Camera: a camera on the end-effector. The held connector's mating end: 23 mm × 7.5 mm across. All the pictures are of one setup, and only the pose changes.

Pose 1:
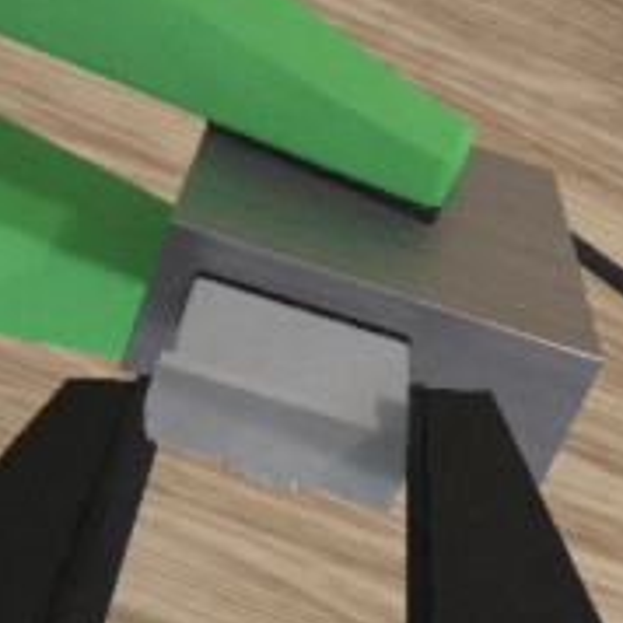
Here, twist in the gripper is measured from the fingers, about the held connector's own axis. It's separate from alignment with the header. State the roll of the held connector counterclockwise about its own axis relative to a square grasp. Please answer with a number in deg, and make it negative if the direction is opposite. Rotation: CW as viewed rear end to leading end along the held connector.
-18

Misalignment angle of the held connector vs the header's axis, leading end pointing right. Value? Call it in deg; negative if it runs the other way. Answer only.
0

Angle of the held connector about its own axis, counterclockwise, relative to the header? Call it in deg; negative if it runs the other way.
0
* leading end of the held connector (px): (292, 339)
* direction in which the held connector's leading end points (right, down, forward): [0.02, -0.35, 0.94]

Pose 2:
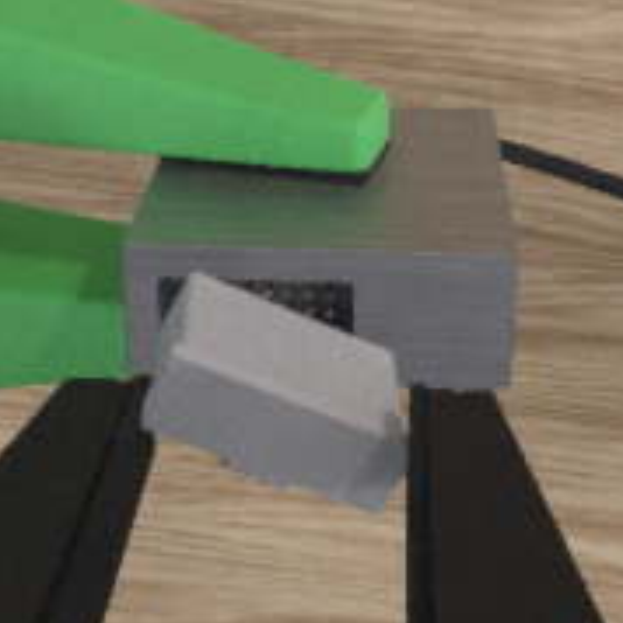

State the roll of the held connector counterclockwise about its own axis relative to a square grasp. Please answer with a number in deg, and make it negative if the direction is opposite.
-27

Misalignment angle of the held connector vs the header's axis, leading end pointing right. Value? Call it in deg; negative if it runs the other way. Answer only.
-6

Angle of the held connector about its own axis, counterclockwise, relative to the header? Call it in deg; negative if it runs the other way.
-27
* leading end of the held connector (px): (279, 340)
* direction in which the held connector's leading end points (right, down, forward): [-0.08, -0.34, 0.93]

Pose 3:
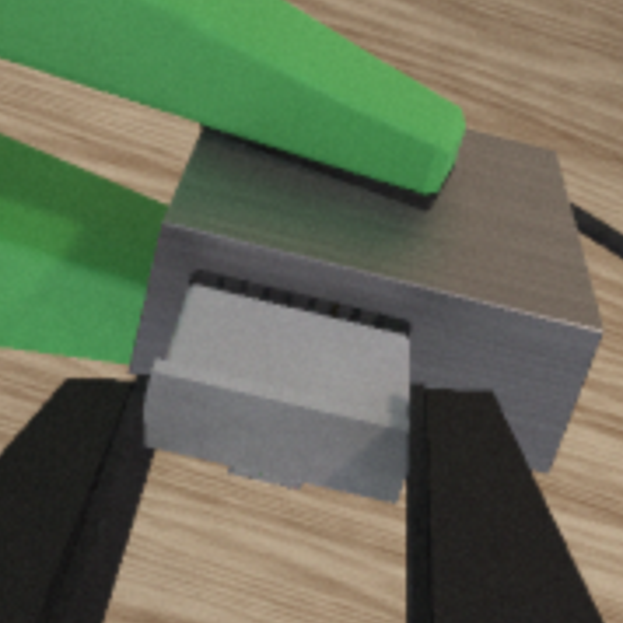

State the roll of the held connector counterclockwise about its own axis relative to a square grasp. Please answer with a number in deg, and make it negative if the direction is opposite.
-14

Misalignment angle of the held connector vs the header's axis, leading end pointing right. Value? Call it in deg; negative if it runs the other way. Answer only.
0

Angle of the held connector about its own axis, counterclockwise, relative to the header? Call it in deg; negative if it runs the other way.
0
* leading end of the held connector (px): (292, 339)
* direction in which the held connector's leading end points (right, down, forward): [0.02, -0.35, 0.94]

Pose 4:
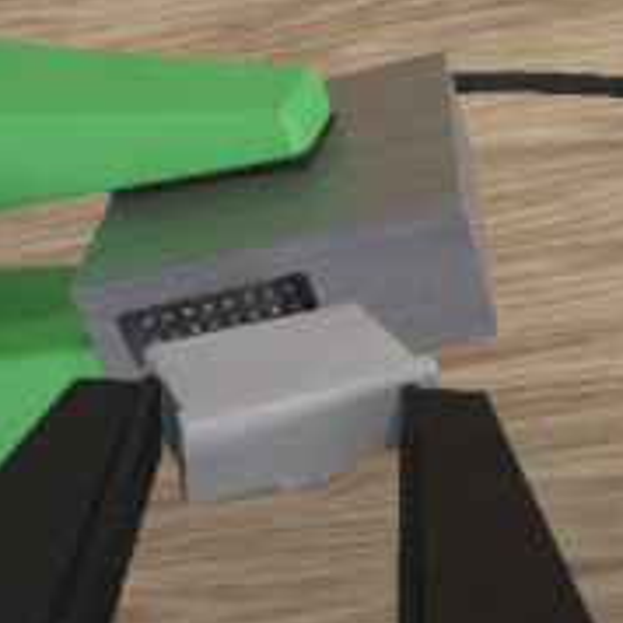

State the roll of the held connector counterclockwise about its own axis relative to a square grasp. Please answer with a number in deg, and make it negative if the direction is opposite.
2

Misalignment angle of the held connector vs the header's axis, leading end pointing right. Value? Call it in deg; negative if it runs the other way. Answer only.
-24

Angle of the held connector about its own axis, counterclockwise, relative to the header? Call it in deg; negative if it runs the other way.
-17
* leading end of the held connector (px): (255, 355)
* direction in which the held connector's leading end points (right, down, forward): [-0.43, -0.23, 0.87]

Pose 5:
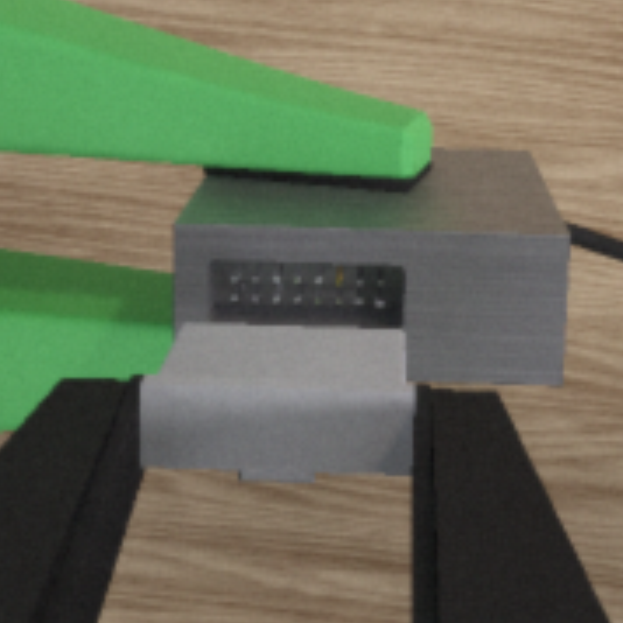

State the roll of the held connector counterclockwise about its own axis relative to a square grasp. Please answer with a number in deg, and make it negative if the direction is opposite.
0

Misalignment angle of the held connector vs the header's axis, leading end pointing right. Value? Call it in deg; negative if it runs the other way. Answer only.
0

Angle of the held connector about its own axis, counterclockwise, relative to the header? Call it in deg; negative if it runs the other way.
0
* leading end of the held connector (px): (292, 359)
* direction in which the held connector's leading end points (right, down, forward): [0.01, -0.16, 0.99]

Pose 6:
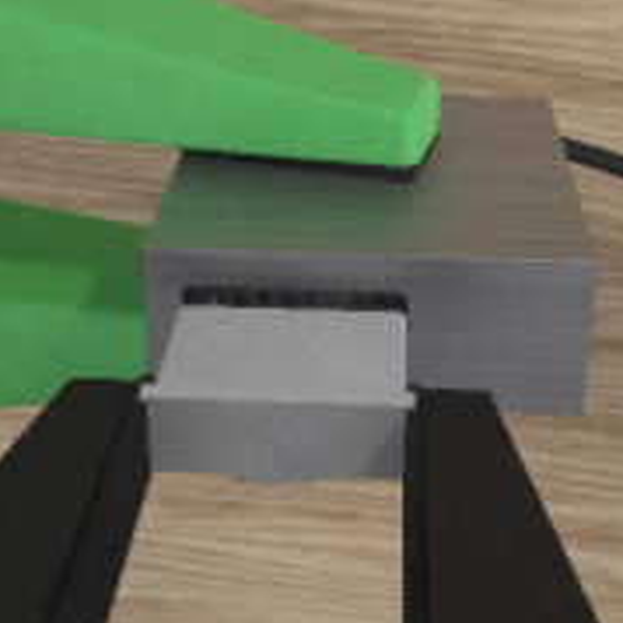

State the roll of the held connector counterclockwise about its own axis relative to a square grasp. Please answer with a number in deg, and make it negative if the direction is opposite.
0

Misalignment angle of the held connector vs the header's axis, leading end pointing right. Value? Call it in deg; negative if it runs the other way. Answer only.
0

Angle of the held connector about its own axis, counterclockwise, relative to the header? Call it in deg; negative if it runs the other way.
0
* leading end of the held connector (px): (292, 339)
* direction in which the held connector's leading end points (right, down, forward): [0.02, -0.35, 0.94]

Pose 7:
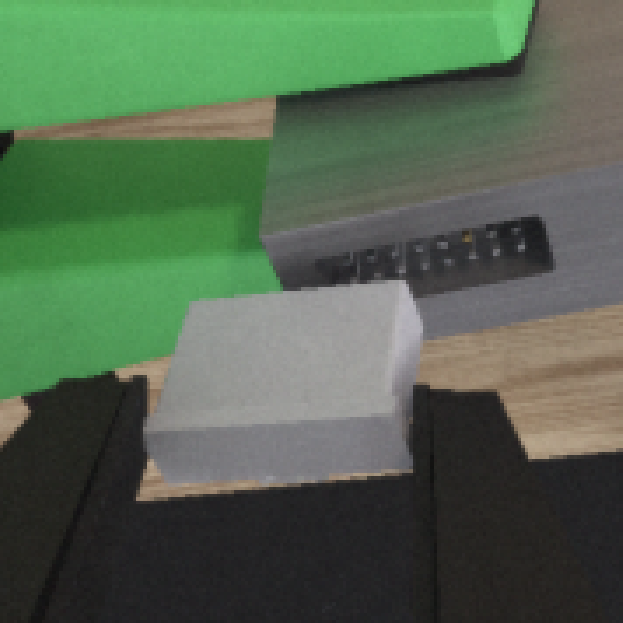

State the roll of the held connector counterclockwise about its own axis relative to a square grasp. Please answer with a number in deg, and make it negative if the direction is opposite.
17

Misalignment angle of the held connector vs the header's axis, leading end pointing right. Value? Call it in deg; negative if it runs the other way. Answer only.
6

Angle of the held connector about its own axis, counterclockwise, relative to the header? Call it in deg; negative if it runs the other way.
0
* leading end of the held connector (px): (305, 313)
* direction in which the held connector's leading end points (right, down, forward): [0.12, -0.61, 0.78]

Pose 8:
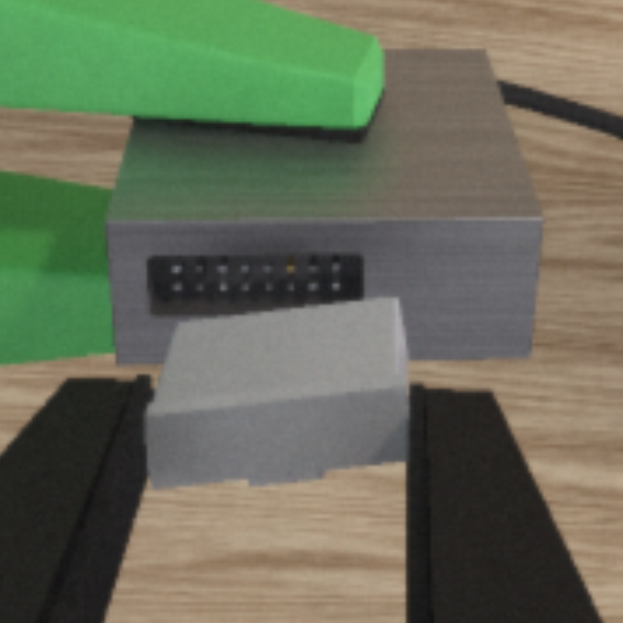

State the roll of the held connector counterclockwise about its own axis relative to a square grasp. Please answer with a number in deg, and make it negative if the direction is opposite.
10

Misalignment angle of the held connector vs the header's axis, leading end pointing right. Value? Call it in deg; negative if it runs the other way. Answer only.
5

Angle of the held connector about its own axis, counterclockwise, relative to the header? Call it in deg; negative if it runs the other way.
10
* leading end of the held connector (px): (292, 339)
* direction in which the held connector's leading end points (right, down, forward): [0.02, -0.35, 0.94]
